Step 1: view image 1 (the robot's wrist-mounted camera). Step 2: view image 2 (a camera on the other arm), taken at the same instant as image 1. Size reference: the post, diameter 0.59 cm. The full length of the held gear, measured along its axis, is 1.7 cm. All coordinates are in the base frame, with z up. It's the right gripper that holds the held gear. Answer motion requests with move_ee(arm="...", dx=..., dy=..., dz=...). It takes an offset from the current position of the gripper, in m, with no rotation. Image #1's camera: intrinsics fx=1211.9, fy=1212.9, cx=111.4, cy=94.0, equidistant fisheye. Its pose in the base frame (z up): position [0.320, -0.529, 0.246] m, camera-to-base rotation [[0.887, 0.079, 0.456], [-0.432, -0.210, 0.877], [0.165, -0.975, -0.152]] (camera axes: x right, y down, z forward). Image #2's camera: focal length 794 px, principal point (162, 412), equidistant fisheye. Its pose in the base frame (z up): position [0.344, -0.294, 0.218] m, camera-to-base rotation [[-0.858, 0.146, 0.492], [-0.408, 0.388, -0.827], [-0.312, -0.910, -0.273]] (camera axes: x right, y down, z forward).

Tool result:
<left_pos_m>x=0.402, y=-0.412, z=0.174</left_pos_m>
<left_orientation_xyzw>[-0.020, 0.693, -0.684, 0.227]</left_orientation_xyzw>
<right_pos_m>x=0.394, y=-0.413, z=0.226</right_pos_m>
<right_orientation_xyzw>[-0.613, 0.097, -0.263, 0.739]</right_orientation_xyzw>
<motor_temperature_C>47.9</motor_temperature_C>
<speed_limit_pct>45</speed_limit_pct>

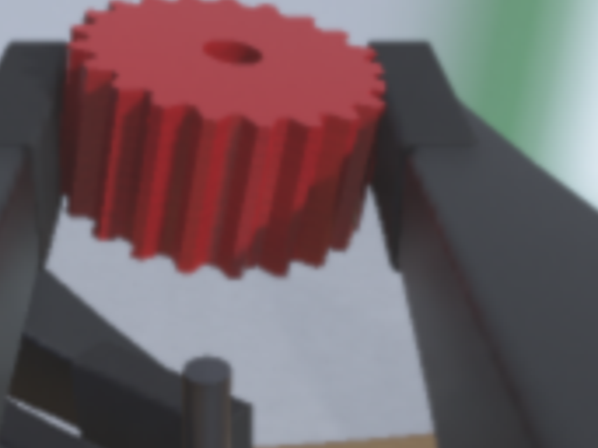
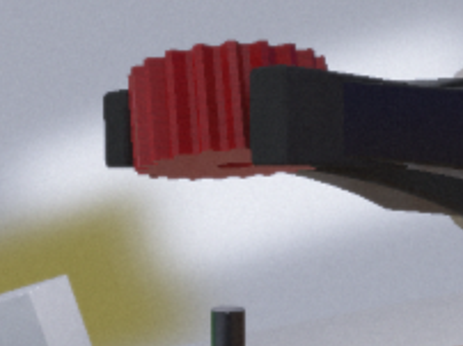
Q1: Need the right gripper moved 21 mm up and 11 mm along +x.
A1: move_ee(arm="right", dx=0.011, dy=0.000, dz=0.021)
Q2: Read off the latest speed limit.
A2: 45%
